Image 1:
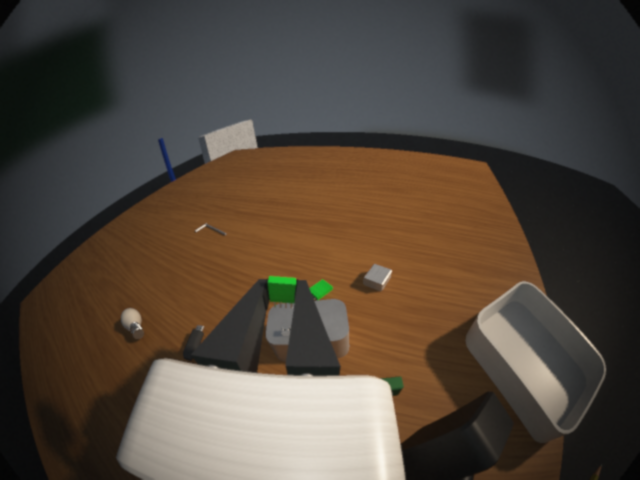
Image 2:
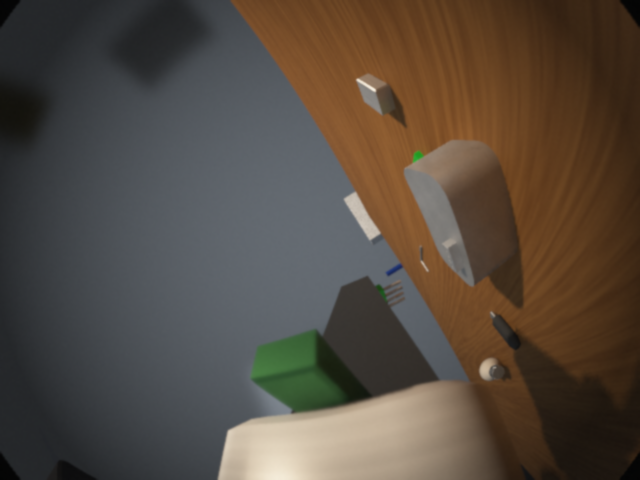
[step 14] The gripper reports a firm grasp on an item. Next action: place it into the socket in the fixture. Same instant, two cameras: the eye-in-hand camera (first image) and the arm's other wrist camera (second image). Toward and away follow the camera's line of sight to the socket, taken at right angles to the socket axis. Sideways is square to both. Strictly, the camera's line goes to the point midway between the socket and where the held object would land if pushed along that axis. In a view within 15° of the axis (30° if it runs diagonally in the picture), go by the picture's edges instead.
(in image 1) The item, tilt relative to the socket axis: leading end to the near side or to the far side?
far side
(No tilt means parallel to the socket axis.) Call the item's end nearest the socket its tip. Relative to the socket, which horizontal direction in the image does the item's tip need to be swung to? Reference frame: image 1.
Right
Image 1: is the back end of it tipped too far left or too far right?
right
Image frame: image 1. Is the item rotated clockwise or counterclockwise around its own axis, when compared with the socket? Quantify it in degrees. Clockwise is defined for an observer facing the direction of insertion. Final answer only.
2° clockwise
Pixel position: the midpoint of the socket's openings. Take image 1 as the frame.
(291, 329)
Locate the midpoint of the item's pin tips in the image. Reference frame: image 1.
(283, 307)
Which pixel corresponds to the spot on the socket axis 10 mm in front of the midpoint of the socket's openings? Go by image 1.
(289, 321)
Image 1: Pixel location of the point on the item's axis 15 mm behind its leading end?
(282, 294)
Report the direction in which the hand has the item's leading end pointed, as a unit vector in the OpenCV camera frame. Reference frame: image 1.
[-0.10, 0.73, 0.68]
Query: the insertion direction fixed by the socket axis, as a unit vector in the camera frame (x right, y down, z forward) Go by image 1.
[0.10, 0.81, 0.58]
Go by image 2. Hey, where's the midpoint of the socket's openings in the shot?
(449, 258)
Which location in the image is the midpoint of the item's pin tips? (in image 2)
(402, 289)
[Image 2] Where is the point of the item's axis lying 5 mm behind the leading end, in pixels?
(393, 294)
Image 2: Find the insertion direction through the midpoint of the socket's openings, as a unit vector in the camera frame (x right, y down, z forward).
[0.84, -0.52, -0.16]
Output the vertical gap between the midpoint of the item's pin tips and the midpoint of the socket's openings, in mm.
25.6
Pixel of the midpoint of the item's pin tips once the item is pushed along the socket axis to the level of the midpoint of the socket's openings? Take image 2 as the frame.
(449, 259)
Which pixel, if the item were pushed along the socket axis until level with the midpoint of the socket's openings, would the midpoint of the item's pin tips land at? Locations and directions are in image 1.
(290, 329)
